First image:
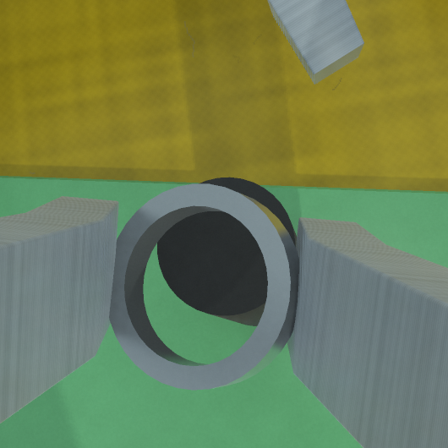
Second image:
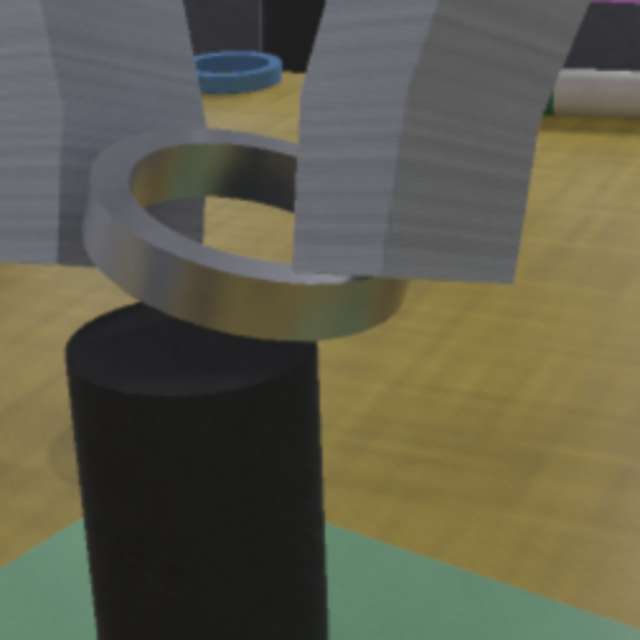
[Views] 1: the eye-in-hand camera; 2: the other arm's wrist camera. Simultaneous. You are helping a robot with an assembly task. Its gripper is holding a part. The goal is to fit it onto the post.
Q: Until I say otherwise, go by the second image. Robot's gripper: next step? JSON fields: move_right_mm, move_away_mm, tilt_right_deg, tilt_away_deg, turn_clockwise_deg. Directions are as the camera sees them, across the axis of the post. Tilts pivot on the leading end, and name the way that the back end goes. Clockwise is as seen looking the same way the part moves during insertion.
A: {"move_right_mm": -5.9, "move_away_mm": -5.2, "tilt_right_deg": -13, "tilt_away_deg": 8, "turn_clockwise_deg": 0}
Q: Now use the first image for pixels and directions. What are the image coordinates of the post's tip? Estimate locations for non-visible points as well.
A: (225, 245)
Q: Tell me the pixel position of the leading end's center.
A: (209, 286)
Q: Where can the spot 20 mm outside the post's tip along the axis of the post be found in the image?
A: (205, 227)
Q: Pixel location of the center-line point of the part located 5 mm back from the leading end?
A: (196, 285)
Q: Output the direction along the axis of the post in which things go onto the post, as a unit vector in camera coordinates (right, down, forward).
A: [0.15, 0.19, 0.97]
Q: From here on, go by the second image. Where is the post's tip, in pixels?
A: (191, 340)
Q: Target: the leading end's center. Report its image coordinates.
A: (246, 255)
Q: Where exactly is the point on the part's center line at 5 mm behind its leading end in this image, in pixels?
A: (256, 210)
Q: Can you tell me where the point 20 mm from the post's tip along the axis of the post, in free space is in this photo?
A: (176, 140)
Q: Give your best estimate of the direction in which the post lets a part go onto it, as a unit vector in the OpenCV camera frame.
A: [0.02, 0.91, 0.41]
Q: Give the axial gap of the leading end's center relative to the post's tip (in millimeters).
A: 6
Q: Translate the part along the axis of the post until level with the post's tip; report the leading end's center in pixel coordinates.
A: (250, 316)
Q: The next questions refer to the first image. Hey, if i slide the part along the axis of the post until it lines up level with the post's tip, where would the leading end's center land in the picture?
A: (215, 289)
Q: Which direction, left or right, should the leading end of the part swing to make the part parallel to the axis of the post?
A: Left
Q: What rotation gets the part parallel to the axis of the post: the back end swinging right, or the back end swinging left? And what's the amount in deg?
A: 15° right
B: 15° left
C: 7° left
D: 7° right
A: A
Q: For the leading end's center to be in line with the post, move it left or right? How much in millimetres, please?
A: 2 mm right
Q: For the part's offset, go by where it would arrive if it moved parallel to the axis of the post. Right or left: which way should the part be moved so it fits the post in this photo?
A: right
